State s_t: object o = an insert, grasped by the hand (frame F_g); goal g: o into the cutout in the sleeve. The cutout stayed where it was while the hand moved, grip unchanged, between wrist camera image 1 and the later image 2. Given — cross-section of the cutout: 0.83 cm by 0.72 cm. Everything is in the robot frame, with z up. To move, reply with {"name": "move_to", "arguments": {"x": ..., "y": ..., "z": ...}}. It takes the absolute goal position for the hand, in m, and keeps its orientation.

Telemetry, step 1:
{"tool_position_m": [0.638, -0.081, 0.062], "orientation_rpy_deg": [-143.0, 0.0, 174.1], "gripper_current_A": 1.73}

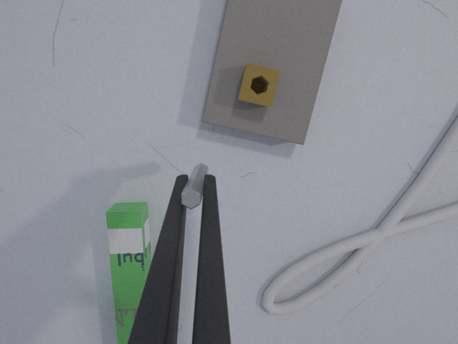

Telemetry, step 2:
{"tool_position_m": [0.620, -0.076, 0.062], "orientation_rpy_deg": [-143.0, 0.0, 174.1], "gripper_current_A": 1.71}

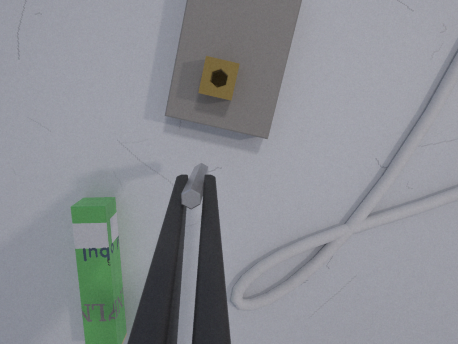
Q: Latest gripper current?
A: 1.71 A

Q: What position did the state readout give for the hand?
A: [0.620, -0.076, 0.062]
